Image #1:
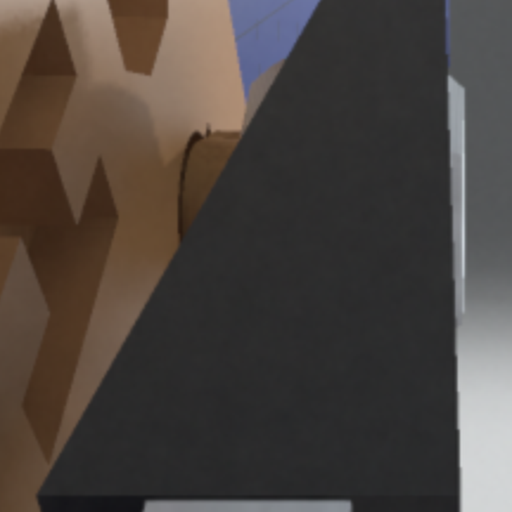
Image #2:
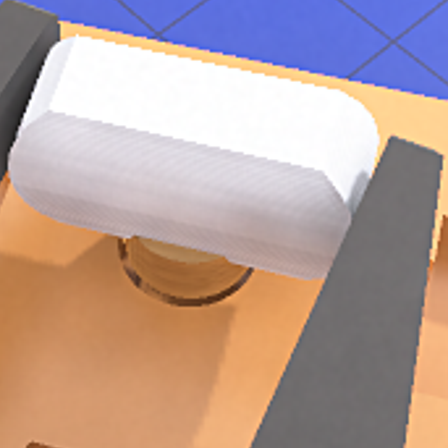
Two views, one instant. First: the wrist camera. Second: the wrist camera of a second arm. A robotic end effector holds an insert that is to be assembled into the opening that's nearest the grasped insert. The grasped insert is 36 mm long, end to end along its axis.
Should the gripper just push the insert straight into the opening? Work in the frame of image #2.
Yes. It's lined up and straight, so guide it straight in.
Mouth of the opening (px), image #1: (196, 206)
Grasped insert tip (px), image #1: (197, 207)
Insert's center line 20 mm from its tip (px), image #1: (348, 210)
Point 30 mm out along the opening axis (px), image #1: (420, 209)
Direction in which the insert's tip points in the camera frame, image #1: [-1.00, -0.02, -0.07]
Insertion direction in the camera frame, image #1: [-1.00, -0.02, -0.07]
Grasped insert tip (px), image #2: (189, 243)
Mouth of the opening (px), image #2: (188, 243)
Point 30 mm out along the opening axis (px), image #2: (192, 126)
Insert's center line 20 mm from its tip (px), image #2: (192, 168)
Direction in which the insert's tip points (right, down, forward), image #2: [0.02, 0.56, 0.83]
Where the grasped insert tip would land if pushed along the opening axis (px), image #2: (189, 244)
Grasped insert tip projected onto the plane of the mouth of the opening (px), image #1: (196, 207)
